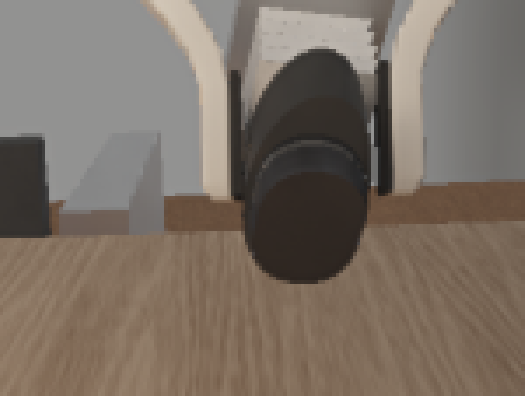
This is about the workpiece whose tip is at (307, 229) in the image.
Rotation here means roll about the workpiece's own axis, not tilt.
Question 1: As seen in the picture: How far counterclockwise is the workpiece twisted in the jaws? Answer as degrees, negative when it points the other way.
-13
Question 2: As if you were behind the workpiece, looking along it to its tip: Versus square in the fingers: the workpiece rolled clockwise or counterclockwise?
Counterclockwise
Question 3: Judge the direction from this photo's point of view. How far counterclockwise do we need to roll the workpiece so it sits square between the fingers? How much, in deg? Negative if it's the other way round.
+13
